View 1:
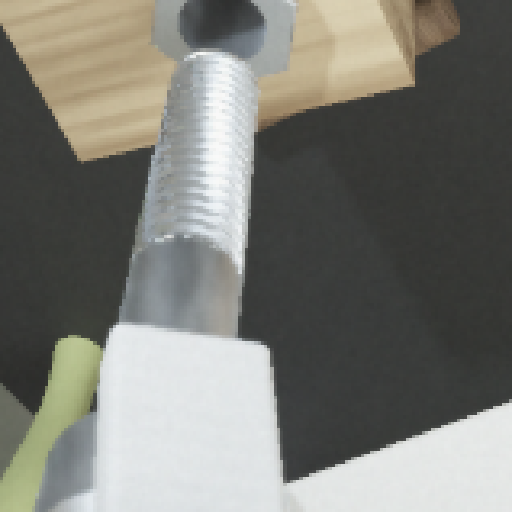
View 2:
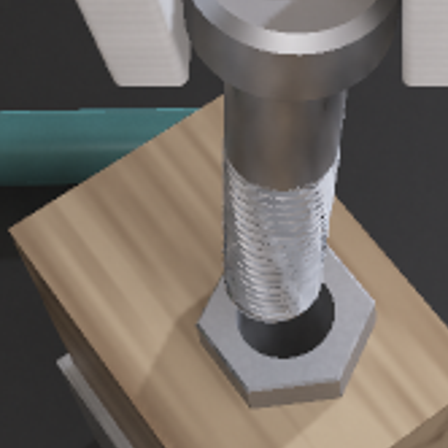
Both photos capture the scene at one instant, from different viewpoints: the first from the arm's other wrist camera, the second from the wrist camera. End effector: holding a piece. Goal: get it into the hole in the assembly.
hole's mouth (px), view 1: (222, 27)
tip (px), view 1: (214, 86)
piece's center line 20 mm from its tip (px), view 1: (199, 187)
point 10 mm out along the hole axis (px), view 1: (211, 73)
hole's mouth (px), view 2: (285, 312)
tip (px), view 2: (272, 278)
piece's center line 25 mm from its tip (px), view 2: (278, 182)
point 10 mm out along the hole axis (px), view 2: (279, 277)
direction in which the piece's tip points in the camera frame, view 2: [-0.10, 0.48, 0.87]
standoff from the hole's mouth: 11.6 mm
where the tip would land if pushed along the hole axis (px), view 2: (279, 318)
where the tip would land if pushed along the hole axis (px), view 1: (226, 32)
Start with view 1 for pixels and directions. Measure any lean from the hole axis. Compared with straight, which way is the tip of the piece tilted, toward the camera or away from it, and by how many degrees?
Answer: Away from the camera, 6°
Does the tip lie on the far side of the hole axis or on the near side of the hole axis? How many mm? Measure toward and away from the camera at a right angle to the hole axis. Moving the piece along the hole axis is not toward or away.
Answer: 0.7 mm to the far side
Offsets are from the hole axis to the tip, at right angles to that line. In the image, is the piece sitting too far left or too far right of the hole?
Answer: Right
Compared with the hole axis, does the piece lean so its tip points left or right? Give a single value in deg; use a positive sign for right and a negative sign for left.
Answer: -2
